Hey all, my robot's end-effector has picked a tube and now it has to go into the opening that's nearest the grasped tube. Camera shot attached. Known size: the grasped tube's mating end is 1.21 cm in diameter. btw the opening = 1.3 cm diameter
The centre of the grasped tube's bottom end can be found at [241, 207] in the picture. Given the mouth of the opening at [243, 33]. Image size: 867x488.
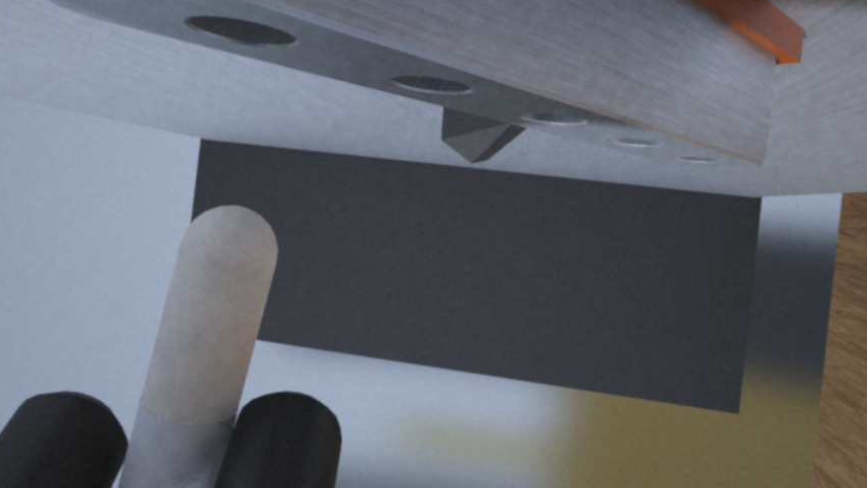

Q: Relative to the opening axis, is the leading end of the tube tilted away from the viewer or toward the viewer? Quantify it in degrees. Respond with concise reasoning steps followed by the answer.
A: If it were straight, the tube would be seen about 93° from end-on
It's seen about 98° from end-on
Its back end leans 98 - 93 = 5° away from the viewer, so its leading end points toward the viewer
So: Toward, 5°
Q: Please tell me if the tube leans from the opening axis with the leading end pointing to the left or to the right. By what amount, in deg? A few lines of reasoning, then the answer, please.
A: Leading end at [241, 207]
30 mm back along its center line: [184, 427]
If it were straight, that would be at [213, 438]
The difference has a component of 31.1 px to the left
At about 8.19 px/mm, that's 31.1 / 8.19 = 3.8 mm
Its back end leans asin(3.8 / 30) = 7° that way, so its leading end points to the right
So: Right, 7°
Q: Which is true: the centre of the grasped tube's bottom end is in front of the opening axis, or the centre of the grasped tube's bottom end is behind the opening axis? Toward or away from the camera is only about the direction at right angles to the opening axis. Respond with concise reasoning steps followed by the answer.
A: Leading end at [241, 207], opening at [243, 33]
Gap along the axis ≈ 22.0 mm
Pushed straight in, it lands at [260, 40]
Its miss has a component of 3.7 px away from the viewer
Scale that way ≈ 1.68 px/mm
Offset = 3.7 / 1.68 = 2.2 mm
So: Behind
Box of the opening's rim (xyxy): [187, 17, 295, 47]
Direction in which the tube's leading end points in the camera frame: [0.26, -0.96, -0.04]
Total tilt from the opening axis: 9°
